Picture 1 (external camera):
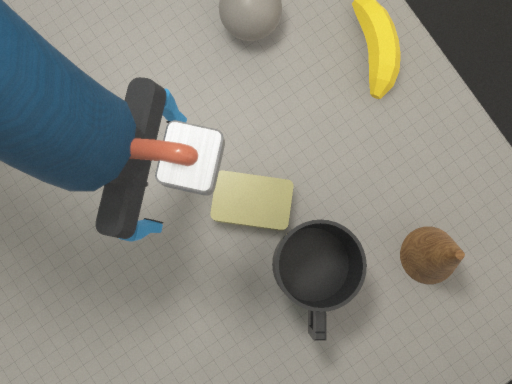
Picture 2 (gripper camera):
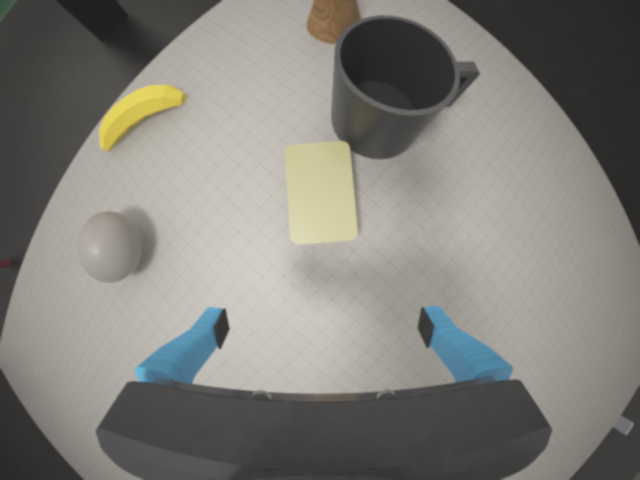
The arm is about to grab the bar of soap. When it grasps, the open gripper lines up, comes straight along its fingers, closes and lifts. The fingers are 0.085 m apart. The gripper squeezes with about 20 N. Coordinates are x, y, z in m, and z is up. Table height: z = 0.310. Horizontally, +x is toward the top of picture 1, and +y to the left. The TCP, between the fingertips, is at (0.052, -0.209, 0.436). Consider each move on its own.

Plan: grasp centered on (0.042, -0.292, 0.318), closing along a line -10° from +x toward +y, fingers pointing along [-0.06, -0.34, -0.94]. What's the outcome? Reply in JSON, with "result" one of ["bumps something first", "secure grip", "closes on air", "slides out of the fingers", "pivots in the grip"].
{"result": "secure grip"}

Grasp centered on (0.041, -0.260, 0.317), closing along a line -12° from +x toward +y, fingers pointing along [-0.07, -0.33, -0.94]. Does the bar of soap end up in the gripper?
Yes

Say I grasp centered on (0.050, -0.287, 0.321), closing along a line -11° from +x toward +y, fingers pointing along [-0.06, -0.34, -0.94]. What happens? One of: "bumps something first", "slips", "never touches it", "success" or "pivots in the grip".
success

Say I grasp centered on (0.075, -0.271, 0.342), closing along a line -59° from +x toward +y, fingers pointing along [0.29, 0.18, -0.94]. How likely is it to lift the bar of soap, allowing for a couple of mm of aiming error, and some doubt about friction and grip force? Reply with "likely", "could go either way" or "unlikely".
unlikely

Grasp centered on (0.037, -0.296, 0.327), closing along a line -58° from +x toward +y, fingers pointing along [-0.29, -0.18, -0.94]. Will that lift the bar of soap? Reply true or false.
false

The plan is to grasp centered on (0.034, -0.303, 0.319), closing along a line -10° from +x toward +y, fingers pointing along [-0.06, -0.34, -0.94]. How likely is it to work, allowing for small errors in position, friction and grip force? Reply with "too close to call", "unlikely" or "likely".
likely
